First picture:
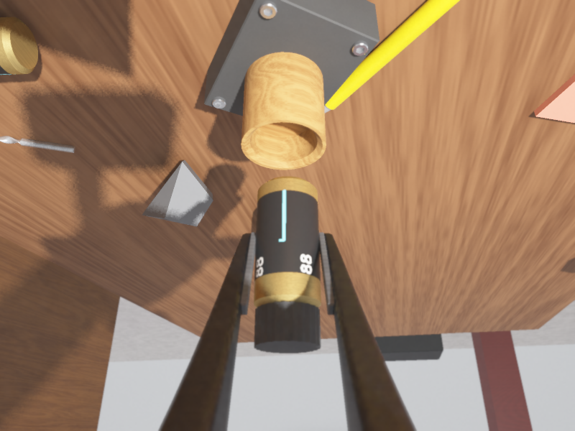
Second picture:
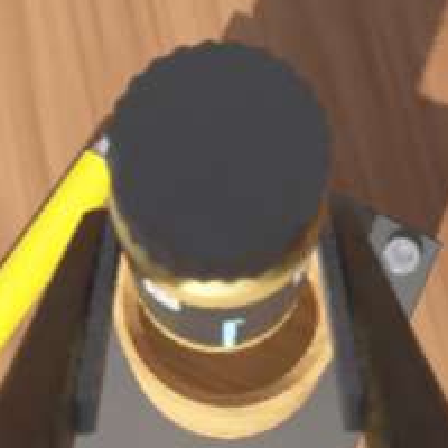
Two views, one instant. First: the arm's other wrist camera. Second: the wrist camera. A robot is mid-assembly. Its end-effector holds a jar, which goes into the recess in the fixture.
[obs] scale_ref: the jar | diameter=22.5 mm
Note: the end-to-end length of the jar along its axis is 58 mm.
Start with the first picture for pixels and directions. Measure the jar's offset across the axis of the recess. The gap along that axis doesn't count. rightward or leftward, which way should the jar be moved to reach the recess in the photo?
leftward

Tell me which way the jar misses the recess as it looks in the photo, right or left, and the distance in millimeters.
Right, 1.5 millimeters

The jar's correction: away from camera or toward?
Toward the camera.

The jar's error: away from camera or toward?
Away from the camera.

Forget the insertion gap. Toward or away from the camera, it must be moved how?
Toward the camera
